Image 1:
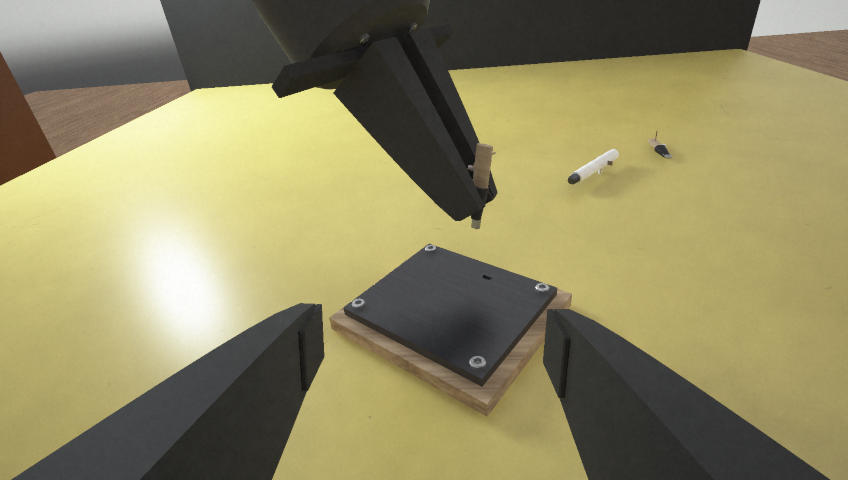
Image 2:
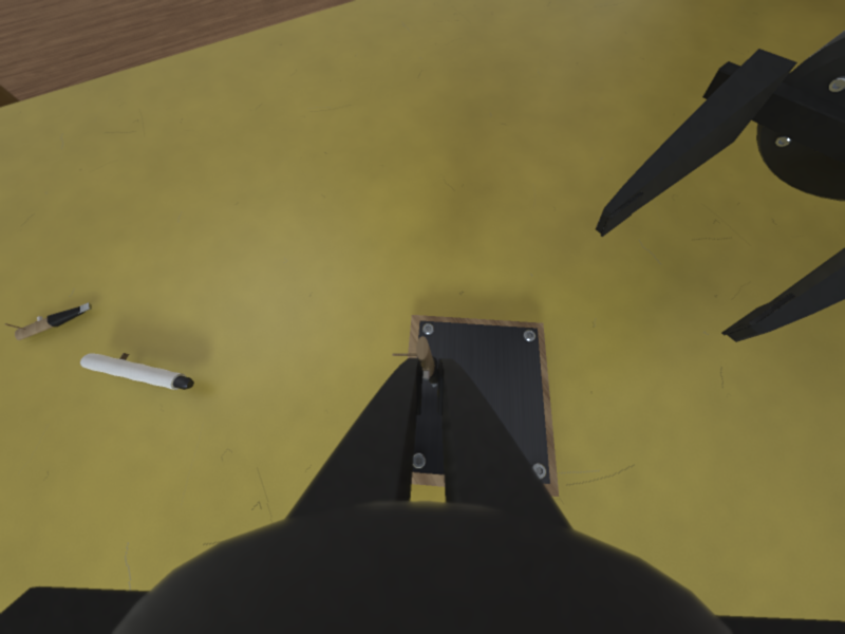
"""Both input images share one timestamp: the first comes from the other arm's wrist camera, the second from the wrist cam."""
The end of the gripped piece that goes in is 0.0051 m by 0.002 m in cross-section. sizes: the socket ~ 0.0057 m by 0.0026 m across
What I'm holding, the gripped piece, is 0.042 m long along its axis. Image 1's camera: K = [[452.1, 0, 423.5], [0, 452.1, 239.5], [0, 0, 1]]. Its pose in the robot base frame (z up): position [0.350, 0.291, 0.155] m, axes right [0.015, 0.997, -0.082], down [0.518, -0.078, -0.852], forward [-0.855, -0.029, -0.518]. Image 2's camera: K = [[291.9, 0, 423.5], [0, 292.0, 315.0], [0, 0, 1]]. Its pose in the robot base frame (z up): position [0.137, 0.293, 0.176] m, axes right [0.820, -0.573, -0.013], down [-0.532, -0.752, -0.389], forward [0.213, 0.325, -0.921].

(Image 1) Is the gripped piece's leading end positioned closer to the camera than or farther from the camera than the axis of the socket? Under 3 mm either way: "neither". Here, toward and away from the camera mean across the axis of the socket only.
farther
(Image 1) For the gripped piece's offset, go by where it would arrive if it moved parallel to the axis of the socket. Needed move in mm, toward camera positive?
3.9 mm
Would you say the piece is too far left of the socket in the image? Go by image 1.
Yes
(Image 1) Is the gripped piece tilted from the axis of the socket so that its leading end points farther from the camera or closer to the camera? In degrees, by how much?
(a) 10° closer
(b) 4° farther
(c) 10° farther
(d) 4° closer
d
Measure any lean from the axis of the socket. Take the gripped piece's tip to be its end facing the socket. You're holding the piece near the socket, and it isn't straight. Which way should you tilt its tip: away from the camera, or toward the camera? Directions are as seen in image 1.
away
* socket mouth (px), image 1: [486, 277]
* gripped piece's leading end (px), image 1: [474, 227]
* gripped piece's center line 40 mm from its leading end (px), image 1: [484, 149]
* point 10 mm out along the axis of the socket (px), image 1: [486, 261]
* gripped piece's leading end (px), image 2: [435, 381]
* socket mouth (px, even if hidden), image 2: [435, 378]
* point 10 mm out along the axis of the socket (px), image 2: [435, 374]
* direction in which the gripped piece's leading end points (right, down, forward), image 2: [0.13, 0.46, 0.88]
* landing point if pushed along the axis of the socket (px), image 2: [433, 390]
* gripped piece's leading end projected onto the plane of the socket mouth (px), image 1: [475, 273]
